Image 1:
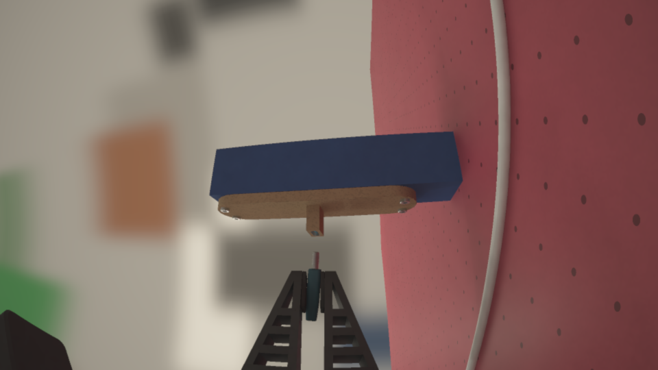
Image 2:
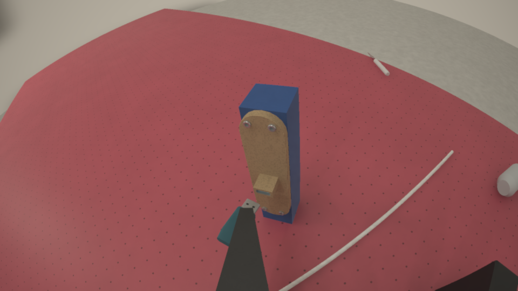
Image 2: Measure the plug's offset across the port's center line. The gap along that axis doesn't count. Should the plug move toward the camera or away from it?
toward

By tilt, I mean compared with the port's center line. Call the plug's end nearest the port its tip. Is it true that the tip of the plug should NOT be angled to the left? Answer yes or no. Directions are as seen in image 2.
no

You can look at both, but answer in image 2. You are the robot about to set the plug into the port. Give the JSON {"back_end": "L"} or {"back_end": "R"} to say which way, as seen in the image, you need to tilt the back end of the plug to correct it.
{"back_end": "R"}

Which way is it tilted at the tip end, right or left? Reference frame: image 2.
right

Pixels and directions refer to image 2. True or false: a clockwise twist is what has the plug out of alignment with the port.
True

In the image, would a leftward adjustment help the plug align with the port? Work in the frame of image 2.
No

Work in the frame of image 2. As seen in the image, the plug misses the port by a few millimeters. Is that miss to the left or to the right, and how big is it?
To the left, 2.5 mm

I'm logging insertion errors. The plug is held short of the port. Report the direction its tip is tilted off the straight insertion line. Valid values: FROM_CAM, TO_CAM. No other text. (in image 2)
FROM_CAM

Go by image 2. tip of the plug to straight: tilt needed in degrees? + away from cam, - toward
-2°
